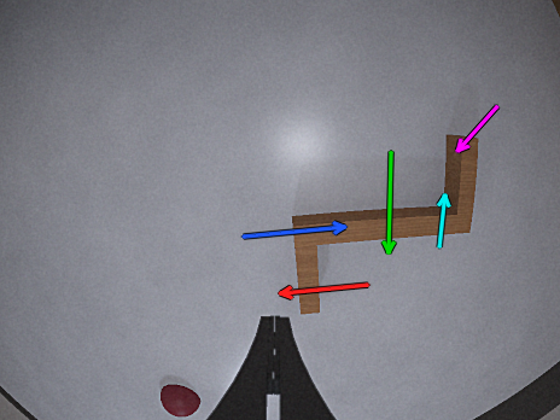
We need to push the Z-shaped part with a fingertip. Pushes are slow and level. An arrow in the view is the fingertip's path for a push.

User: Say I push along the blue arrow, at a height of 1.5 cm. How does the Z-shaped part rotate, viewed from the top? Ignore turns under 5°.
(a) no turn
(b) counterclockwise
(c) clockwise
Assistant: a
